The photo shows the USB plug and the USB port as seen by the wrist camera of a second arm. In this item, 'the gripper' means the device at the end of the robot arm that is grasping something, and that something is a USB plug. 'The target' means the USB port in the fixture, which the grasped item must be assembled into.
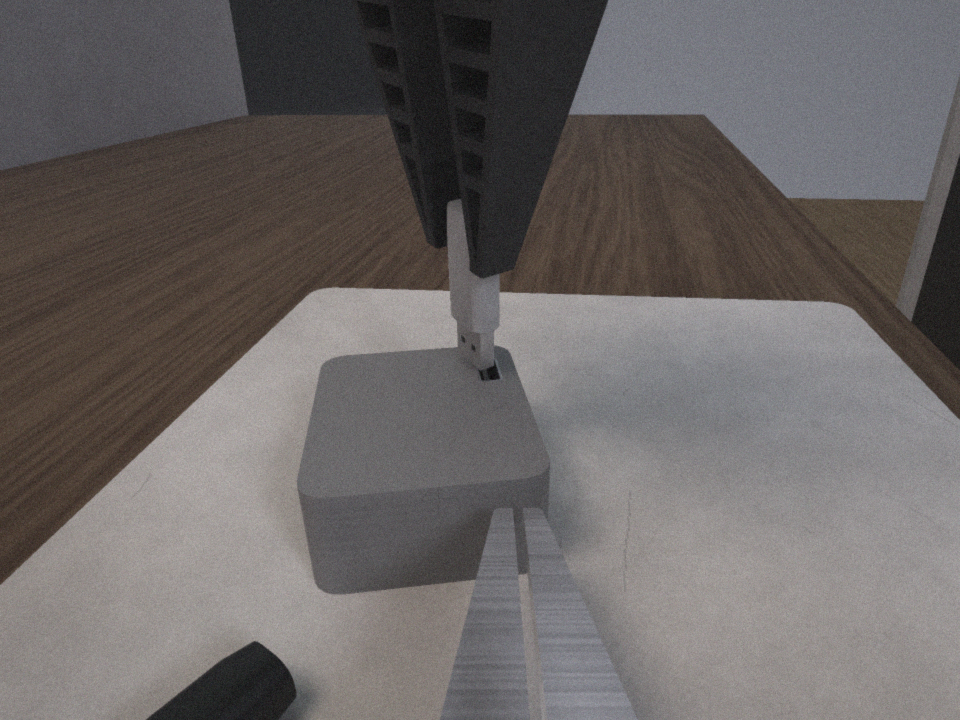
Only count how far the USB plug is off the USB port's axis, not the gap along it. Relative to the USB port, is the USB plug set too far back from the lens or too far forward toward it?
Too far back from the lens, 2 mm.
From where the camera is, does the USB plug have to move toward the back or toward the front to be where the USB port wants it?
front
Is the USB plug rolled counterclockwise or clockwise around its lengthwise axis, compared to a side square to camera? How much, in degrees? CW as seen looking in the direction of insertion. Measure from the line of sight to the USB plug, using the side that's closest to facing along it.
Counterclockwise, 31°
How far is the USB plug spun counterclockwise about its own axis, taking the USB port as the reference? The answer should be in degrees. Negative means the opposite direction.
25
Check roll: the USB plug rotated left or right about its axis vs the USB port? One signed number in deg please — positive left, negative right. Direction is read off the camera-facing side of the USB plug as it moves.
-25
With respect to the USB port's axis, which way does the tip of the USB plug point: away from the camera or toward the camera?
Away
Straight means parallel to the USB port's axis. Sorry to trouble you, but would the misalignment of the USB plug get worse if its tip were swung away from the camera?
Yes
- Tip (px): [475, 358]
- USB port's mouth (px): [488, 369]
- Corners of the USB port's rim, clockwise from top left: [475, 360], [494, 358], [500, 379], [481, 381]
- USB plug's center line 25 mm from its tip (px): [473, 276]
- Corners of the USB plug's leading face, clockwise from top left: [457, 351], [471, 347], [494, 366], [480, 371]
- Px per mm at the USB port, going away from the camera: 1.7
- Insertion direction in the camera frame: [0.02, 0.90, 0.45]
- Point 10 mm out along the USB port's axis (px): [487, 336]
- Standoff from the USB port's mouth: 3 mm
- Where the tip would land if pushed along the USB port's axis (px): [475, 366]
